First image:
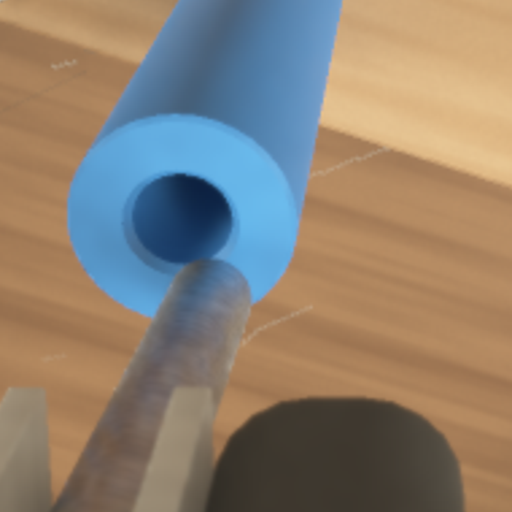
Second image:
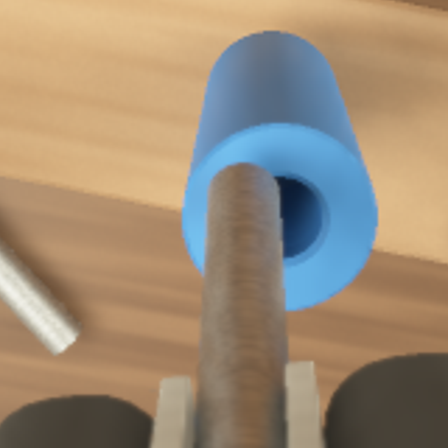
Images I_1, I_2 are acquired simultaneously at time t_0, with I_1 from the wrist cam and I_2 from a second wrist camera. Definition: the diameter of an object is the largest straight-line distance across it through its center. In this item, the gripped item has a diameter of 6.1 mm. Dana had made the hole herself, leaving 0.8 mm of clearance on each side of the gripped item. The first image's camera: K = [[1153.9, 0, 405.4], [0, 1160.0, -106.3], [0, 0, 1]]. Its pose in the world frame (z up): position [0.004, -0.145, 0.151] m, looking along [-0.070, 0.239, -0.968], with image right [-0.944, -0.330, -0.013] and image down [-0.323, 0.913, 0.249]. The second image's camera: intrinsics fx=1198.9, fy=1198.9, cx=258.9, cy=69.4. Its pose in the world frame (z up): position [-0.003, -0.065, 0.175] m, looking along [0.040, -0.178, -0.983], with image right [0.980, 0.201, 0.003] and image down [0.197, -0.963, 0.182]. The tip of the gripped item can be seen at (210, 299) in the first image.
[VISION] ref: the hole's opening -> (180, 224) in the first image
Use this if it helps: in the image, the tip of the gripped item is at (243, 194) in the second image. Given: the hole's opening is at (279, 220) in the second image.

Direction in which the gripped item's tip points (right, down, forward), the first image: [-0.01, -0.04, 1.00]
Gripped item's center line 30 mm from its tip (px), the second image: (243, 427)

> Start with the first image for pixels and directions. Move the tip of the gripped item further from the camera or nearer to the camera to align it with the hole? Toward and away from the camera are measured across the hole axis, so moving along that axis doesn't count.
Nearer

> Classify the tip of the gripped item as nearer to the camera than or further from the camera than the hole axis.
Further

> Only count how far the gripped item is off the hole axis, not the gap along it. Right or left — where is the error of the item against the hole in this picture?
Right

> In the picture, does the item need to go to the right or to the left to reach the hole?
It needs to go to the left.
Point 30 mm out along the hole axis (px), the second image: (289, 362)
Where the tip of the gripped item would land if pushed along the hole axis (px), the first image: (218, 270)
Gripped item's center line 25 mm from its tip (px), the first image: (130, 488)
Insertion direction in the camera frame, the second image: [0.00, -0.18, 0.98]
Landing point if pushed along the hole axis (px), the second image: (243, 182)

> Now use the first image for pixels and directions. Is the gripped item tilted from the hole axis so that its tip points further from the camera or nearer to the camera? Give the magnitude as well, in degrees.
Further, 12.0°

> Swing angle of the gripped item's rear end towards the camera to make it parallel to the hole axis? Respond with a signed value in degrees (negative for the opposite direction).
-12.0
